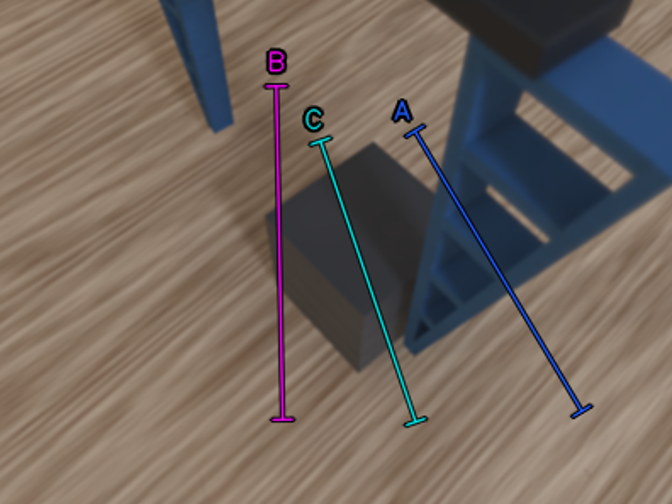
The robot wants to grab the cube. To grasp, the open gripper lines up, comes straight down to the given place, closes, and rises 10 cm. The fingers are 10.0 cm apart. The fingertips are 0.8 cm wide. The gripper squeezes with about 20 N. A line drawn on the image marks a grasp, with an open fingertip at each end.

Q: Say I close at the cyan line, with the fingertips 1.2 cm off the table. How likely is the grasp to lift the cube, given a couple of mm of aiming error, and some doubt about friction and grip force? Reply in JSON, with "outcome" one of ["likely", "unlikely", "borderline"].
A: {"outcome": "likely"}
